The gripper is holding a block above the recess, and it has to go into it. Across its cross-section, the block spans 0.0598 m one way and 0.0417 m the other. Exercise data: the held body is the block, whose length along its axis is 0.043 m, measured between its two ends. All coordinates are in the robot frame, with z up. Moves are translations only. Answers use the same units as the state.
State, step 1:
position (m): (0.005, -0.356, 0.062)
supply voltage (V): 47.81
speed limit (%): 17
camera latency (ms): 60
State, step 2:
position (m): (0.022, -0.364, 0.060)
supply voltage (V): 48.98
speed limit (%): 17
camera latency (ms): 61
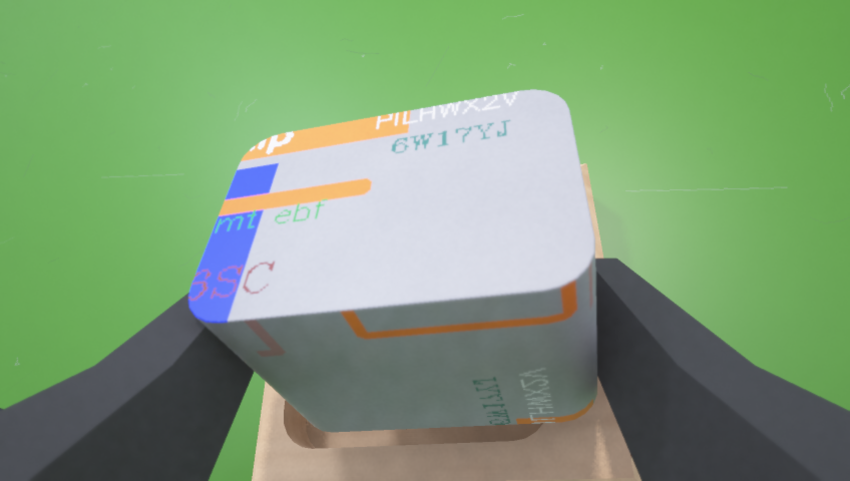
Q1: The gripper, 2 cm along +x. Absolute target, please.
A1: (0.042, -0.364, 0.060)
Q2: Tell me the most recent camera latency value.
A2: 61 ms
